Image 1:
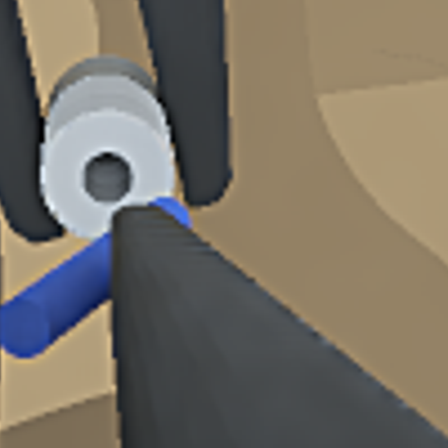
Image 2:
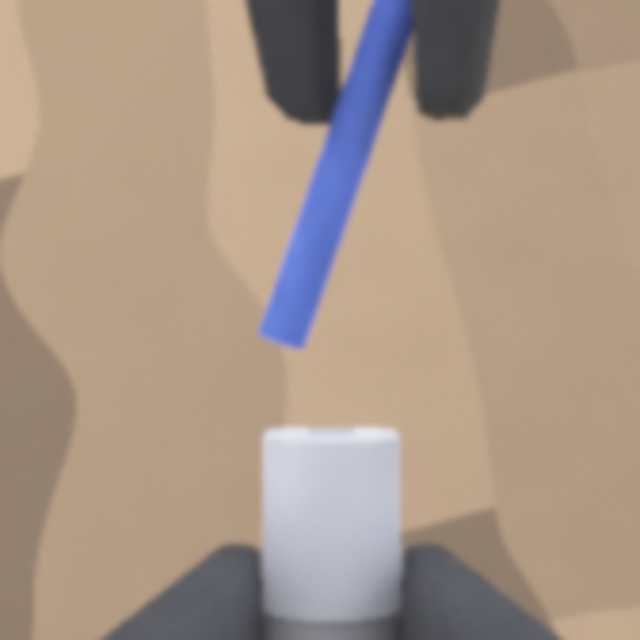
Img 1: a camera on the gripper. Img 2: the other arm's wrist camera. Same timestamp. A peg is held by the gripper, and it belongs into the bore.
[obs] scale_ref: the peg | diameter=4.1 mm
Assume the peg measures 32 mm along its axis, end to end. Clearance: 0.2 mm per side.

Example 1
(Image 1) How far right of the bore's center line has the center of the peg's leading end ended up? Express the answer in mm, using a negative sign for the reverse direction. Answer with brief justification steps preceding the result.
Leading end at (166, 221), bore at (107, 178)
Gap along the axis ≈ 7.5 mm
Pushed straight in, it lands at (163, 196)
Its miss has a component of 54.3 px right
Scale that way ≈ 11.69 px/mm
Offset = 54.3 / 11.69 = 4.6 mm
Answer: 4.6

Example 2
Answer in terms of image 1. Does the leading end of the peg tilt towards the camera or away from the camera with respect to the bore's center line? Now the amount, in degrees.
4 deg away

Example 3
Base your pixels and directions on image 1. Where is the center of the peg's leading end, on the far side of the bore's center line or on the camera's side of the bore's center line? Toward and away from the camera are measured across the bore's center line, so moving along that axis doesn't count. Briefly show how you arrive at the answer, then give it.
Image 1: leading end at (166, 221), bore at (107, 178)
Image 2: leading end at (281, 340), bore at (331, 431)
Let g be the gap along the axis, d the offset away from image 1's camera, and s the offset to the right in image 1
s ≈ 4.6 mm
In image 1 it looks 3.5 mm out along the axis: 0.26 g + 0.97 d - 0.05 s = 3.5
In image 2 it looks 7.7 mm out along the axis: 1.0 g + 0.07 d + 0.01 s = 7.7
Solving: g = 7.5 mm, d = 1.8 mm
Answer: far side

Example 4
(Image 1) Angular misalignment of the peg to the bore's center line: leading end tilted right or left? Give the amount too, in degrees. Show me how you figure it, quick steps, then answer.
Leading end at (166, 221)
30 mm back along its center line: (31, 321)
If it were straight, that would be at (180, 346)
The difference has a component of 147.3 px left
At about 14.56 px/mm, that's 147.3 / 14.56 = 10.1 mm
Its rear end leans asin(10.1 / 30) = 20° that way, so its leading end points right
Answer: 20 deg right

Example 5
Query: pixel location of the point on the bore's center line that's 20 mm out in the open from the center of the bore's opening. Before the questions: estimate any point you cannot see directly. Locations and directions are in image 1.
(109, 247)

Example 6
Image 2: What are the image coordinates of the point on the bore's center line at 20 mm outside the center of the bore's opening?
(331, 192)

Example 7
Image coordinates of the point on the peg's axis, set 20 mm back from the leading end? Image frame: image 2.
(357, 119)

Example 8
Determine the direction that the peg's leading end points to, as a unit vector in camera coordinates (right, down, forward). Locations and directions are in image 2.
[-0.32, 0.95, -0.01]

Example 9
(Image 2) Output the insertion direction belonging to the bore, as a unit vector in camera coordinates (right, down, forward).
[0.00, 0.99, -0.13]

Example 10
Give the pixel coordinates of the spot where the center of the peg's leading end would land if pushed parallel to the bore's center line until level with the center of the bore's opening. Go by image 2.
(280, 429)
